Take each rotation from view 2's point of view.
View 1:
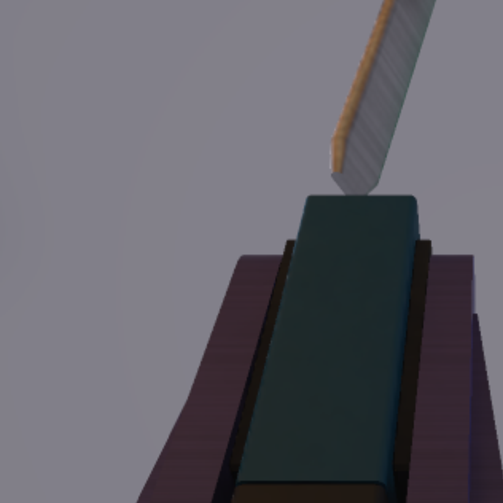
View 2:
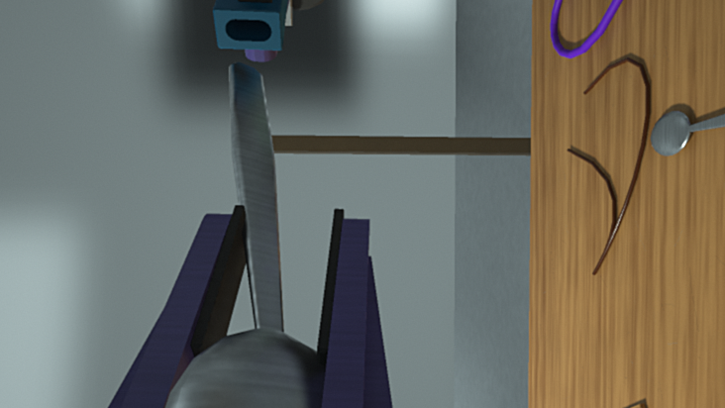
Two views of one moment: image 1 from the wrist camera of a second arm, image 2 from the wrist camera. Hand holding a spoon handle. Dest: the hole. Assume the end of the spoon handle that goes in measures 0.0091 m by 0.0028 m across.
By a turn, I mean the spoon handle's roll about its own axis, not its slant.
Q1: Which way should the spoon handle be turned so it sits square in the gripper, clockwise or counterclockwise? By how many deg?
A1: 26° counterclockwise
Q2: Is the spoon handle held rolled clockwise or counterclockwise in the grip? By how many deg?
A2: 26° clockwise
